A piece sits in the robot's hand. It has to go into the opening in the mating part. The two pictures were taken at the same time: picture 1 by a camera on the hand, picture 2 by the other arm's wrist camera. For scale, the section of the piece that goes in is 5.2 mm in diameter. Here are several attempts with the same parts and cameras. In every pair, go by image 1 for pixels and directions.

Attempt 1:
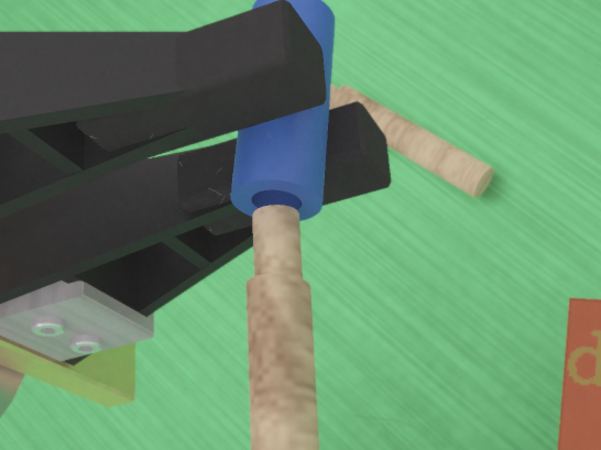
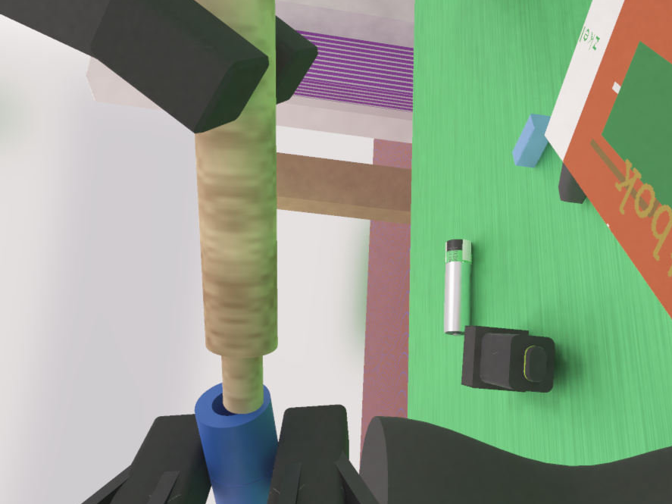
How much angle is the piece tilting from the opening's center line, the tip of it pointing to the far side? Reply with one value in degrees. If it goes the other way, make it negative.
-4
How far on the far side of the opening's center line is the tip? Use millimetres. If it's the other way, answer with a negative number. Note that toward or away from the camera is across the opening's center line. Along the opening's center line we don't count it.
2
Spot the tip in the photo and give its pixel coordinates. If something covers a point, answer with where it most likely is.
(275, 213)
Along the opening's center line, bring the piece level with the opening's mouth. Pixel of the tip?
(276, 209)
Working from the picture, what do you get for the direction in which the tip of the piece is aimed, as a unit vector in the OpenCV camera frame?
[-0.09, -0.95, 0.29]

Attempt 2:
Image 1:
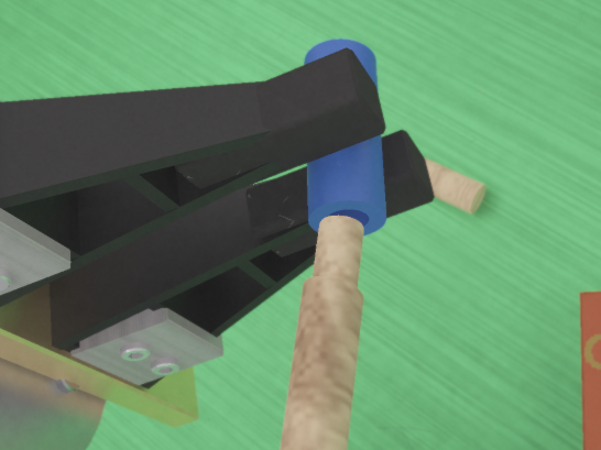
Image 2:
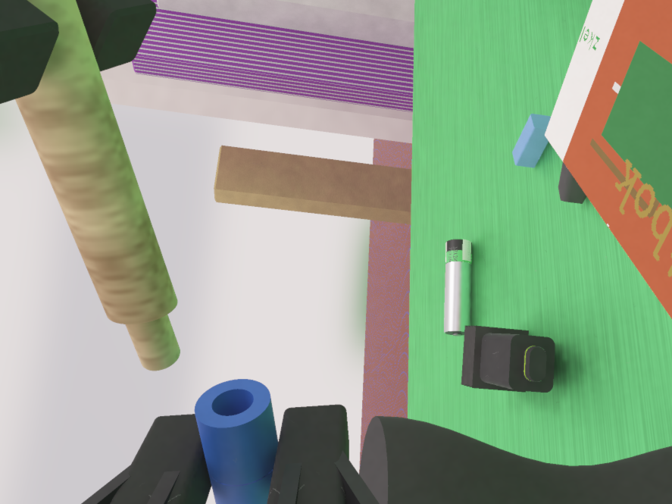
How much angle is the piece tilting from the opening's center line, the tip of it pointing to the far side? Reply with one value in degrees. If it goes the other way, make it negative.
-1
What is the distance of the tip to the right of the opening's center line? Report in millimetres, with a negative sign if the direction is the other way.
-1
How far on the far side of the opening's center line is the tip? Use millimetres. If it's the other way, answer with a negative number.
-10
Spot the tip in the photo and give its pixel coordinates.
(342, 225)
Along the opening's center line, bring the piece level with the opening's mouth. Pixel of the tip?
(340, 181)
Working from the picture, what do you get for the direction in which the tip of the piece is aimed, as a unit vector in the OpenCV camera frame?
[0.07, -0.91, 0.40]

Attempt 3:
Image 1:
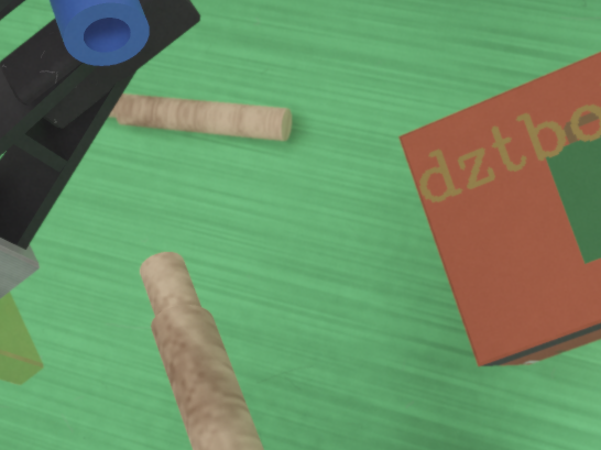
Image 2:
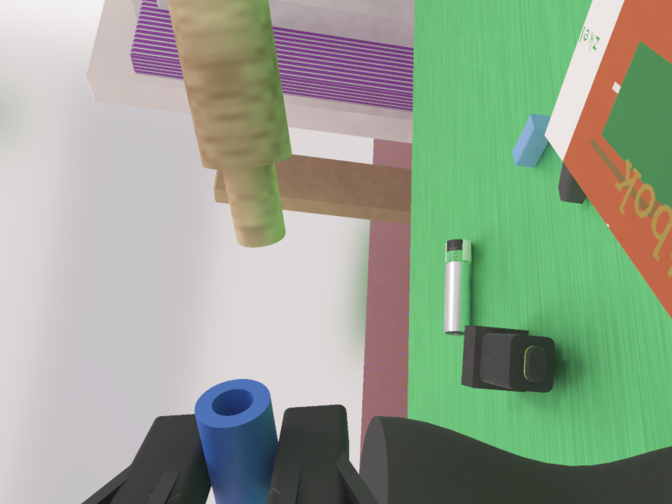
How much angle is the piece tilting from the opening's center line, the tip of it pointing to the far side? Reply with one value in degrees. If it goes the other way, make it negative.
2
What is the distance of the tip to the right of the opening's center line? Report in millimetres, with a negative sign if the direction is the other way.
-3
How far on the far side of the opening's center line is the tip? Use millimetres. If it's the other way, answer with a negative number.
11
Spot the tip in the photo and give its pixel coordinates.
(161, 264)
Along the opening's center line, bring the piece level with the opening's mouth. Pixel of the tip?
(102, 99)
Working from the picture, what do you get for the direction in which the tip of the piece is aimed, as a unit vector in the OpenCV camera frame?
[-0.42, -0.80, 0.43]
